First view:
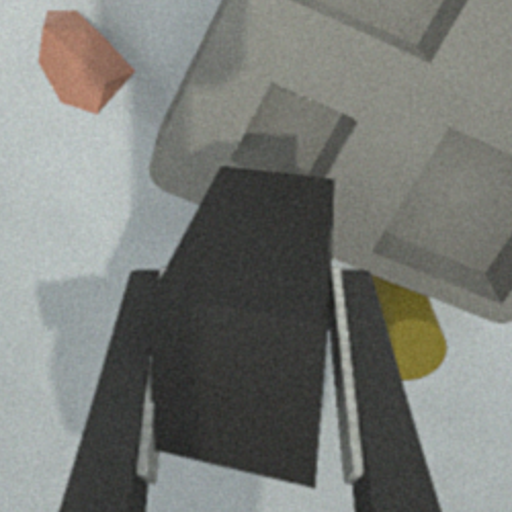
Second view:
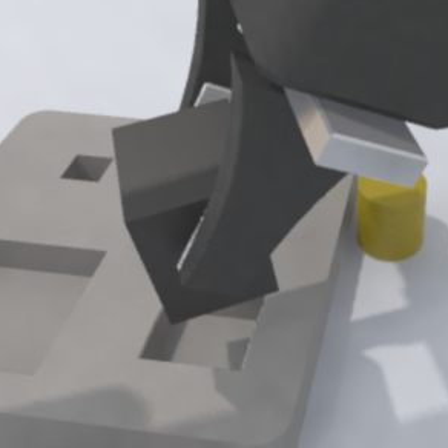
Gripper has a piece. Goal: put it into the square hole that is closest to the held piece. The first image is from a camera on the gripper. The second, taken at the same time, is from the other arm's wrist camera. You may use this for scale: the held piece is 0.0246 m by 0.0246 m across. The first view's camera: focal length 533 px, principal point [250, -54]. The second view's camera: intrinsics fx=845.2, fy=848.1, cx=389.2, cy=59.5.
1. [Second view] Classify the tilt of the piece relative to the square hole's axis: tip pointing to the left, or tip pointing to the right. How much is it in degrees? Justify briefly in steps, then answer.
Tip at [216, 262]
30 mm back along its center line: [189, 185]
If it were straight, that would be at [206, 158]
The difference has a component of 19.5 px to the left
At about 4.85 px/mm, that's 19.5 / 4.85 = 4.0 mm
Its back end leans asin(4.0 / 30) = 8° that way, so its tip points to the right
Final answer: 8° right
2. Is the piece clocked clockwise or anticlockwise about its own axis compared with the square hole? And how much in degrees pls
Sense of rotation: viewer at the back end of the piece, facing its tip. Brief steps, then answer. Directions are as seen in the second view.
Across its tip, its midline runs from [163, 278] to [267, 246]
Matched to the square hole, that would run from [165, 258] to [267, 266]
So it's rolled about 25° anticlockwise
Final answer: 25° anticlockwise
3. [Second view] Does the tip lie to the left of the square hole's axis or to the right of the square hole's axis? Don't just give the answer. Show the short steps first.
Tip at [216, 262], square hole at [205, 323]
Gap along the axis ≈ 25.5 mm
Pushed straight in, it lands at [223, 339]
Its miss has a component of 16.6 px to the right
Scale that way ≈ 4.1 px/mm
Offset = 16.6 / 4.1 = 4.0 mm
Final answer: Right
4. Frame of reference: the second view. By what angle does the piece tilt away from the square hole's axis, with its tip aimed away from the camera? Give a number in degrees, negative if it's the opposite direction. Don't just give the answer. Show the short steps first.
Tip at [216, 262]
30 mm back along its center line: [189, 185]
If it were straight, that would be at [206, 158]
The difference has a component of 19.7 px nearer to the camera
At about 2.87 px/mm, that's 19.7 / 2.87 = 6.9 mm
Its back end leans asin(6.9 / 30) = 13° that way, so its tip points further from the camera
Final answer: 13
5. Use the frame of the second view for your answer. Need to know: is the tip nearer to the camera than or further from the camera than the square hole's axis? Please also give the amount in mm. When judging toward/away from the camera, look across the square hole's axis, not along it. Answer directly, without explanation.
6.0 mm nearer
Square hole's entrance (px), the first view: [293, 142]
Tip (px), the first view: [275, 227]
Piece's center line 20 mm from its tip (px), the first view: [257, 292]
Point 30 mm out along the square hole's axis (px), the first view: [307, 228]
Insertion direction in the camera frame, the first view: [-0.02, -0.23, 0.97]
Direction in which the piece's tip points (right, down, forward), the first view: [0.20, -0.07, 0.98]
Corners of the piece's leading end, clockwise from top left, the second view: [156, 235], [256, 206], [279, 290], [171, 325]
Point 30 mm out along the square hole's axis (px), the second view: [195, 233]
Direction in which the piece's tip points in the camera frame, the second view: [0.04, 0.71, 0.71]
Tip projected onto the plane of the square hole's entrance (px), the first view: [269, 155]
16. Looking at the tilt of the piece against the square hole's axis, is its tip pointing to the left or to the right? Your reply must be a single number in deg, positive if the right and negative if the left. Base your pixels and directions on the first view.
11
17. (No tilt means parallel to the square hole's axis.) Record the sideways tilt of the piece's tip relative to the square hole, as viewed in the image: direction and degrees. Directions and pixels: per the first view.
Right, 11°
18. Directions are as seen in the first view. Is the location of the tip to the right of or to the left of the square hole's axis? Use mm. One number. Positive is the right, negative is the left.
-6.7
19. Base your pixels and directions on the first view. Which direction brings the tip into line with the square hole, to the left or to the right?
Right
